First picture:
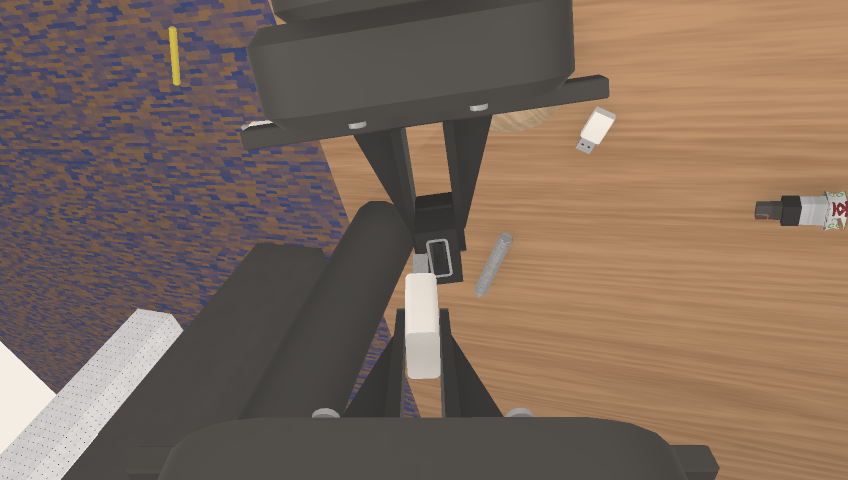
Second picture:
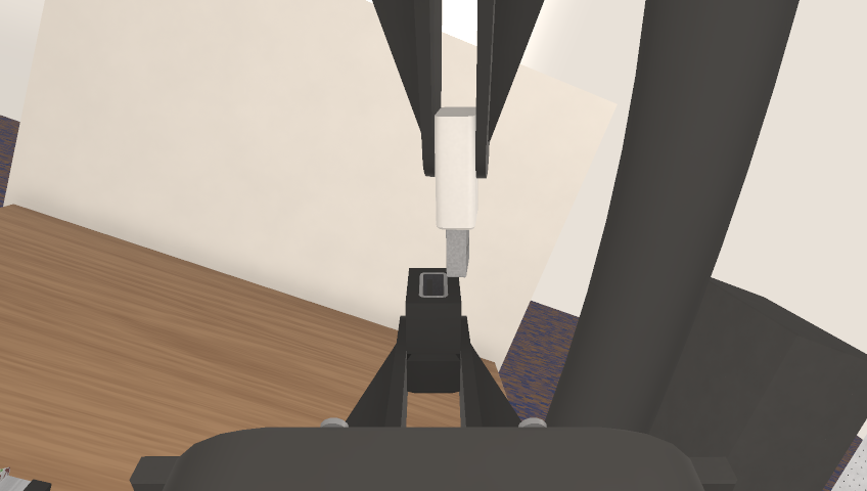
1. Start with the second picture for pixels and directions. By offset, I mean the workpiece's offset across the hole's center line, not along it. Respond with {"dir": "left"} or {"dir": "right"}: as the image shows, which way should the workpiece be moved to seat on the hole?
{"dir": "left"}
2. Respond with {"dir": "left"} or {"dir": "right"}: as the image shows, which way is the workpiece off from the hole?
{"dir": "right"}
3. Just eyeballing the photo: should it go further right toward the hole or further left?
It should go further left.
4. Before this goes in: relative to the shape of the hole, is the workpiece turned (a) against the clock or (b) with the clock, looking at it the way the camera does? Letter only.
b
